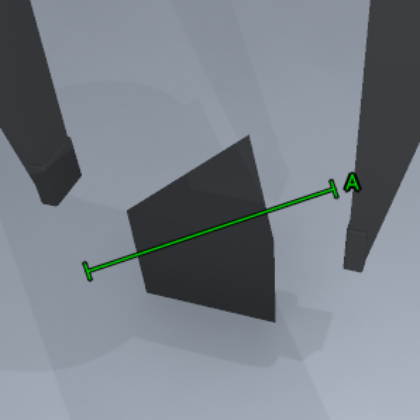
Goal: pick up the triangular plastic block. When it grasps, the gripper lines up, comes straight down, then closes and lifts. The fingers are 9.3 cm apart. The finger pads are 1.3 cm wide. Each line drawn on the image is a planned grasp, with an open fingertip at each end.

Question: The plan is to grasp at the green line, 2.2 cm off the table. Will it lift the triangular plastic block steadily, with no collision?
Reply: Yes
